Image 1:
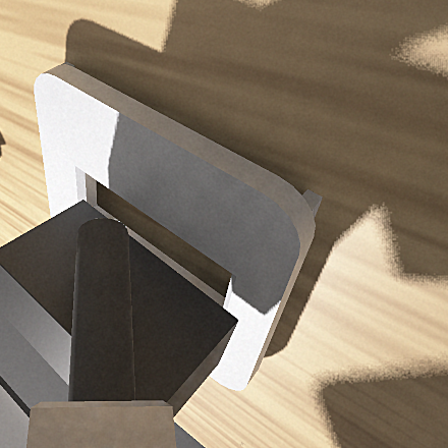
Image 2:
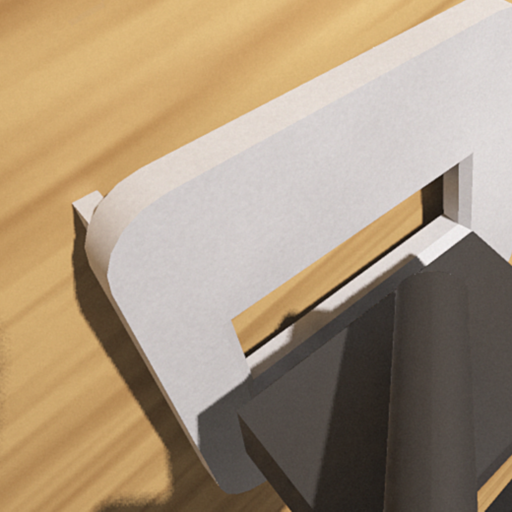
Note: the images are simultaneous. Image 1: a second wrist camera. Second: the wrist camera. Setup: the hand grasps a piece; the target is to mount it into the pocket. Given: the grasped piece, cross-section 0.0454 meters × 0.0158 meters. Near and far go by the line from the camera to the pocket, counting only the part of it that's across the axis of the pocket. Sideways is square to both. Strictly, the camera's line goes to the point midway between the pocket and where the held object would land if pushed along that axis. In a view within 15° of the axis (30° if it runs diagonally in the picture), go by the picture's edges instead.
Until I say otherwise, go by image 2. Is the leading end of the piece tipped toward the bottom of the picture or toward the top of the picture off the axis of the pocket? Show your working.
Leading end at [365, 333]
20 mm back along its center line: [454, 429]
If it were straight, that would be at [456, 419]
The difference has a component of 8.7 px toward the bottom of the picture
At about 7.22 px/mm, that's 8.7 / 7.22 = 1.2 mm
Its tail end leans asin(1.2 / 20) = 3° that way, so its leading end points toward the top of the picture
Final answer: Up

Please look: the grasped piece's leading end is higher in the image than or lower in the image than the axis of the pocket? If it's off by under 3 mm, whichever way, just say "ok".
Lower

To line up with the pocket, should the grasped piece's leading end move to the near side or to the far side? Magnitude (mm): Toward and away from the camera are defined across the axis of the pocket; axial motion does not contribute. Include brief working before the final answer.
Image 2: leading end at [365, 333], pocket at [368, 269]
Image 1: leading end at [147, 275], pocket at [144, 241]
Let g be the gap along the axis, d the offset away from image 2's camera, and s the offset downward in image 2
s ≈ 7.9 mm
In image 2 it looks 6.3 mm out along the axis: 0.86 g + 0.52 d - 0.02 s = 6.3
In image 1 it looks 4.8 mm out along the axis: 0.87 g - 0.33 d - 0.36 s = 4.8
Solving: g = 8.3 mm, d = -1.3 mm
Final answer: Far side, 1.3 mm

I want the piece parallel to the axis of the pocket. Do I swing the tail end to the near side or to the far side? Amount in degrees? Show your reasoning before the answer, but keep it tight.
Leading end at [365, 333]
20 mm back along its center line: [454, 429]
If it were straight, that would be at [456, 419]
The difference has a component of 6.9 px to the far side
At about 2.19 px/mm, that's 6.9 / 2.19 = 3.2 mm
Its tail end leans asin(3.2 / 20) = 9° that way, so its leading end points to the near side
Final answer: Near side, 9 deg

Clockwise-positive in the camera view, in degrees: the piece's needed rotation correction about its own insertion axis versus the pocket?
-2°

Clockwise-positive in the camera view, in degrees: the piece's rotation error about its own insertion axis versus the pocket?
2°
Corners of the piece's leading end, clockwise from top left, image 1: [83, 199], [239, 319], [219, 363], [78, 243]
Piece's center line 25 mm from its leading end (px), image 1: [67, 341]
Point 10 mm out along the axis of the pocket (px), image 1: [118, 266]
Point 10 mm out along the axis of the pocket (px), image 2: [409, 304]
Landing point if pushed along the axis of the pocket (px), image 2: [333, 303]
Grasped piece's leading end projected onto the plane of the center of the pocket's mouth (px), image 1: [169, 254]
